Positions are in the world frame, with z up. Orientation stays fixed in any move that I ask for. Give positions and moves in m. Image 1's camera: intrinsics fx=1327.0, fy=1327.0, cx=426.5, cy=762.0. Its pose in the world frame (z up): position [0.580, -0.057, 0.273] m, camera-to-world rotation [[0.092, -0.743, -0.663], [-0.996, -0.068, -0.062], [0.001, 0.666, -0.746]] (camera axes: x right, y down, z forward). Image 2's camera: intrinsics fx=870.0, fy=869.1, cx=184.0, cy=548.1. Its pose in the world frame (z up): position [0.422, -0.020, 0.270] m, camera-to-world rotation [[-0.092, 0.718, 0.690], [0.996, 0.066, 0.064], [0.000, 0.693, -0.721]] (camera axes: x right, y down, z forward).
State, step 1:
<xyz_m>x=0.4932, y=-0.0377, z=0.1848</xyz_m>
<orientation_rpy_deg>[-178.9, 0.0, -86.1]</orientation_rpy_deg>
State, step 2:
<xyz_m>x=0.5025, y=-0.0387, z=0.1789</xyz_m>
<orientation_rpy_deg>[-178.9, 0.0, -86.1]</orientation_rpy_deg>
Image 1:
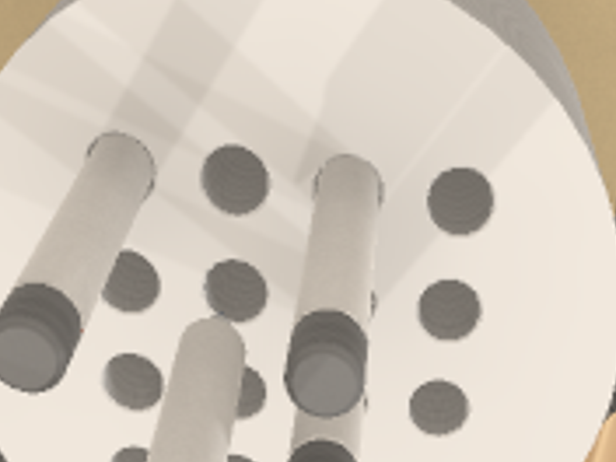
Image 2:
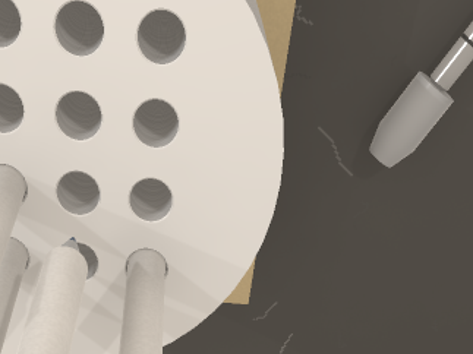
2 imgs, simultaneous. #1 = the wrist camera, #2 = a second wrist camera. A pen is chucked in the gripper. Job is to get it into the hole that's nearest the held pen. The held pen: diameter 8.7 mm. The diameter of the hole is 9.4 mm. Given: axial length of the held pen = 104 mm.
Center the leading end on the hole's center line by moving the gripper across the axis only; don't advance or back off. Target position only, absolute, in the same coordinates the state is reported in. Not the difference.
x=0.4994, y=-0.0390, z=0.1789
